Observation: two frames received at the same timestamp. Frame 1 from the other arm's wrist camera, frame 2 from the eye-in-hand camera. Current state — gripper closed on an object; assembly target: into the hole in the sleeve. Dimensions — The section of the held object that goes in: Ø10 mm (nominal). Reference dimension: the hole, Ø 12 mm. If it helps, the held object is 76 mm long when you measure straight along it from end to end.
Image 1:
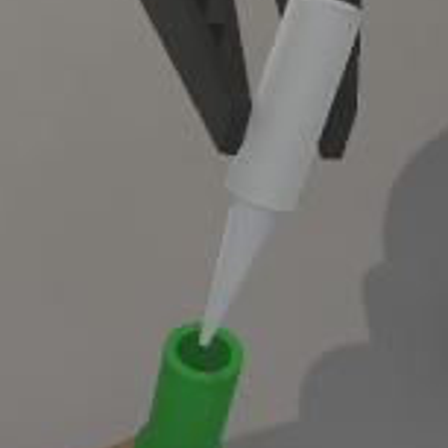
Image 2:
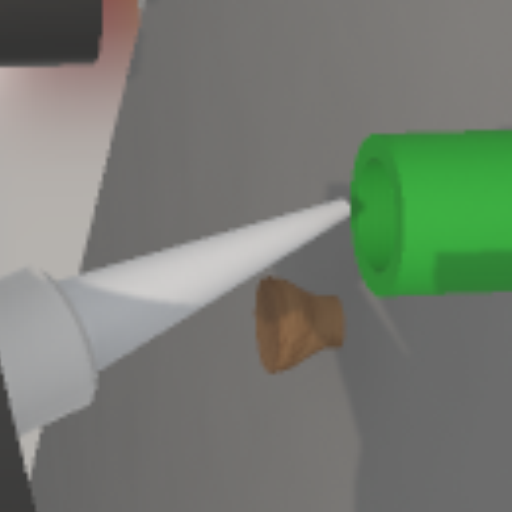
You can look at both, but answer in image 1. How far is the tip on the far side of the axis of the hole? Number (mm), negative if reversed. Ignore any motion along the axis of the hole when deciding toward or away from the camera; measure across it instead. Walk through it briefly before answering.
Image 1: tip at [203, 343], hole at [204, 351]
Image 2: tip at [345, 207], hole at [375, 215]
Let g be the gap along the axis, d the offset away from image 1's camera, and s the offset to the right in image 1
s ≈ -0.5 mm
In image 1 it looks 1.5 mm out along the axis: 0.69 g + 0.73 d = 1.5
In image 2 it looks 3.1 mm out along the axis: 0.95 g - 0.25 d + 0.2 s = 3.1
Solving: g = 3.1 mm, d = -0.9 mm
Answer: -0.9
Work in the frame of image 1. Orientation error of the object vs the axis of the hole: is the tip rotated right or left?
left
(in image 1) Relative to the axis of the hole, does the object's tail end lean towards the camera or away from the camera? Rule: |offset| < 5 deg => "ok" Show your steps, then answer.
If it were straight, the object would be seen about 44° from end-on
It's seen about 66° from end-on
Its tail end leans 66 - 44 = 22° away from the camera, so its tip points towards the camera
Answer: away
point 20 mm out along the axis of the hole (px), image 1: [220, 285]
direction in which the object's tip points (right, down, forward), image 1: [-0.30, 0.94, 0.14]
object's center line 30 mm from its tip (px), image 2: [97, 317]
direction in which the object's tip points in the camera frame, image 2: [0.88, -0.36, 0.30]
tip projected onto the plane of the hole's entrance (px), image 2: [374, 206]
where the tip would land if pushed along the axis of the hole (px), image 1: [200, 353]
